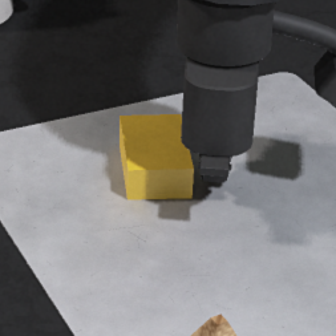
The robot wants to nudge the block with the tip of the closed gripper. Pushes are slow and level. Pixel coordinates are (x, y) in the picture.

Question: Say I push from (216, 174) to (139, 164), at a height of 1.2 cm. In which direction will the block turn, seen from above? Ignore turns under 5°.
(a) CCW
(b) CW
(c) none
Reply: b
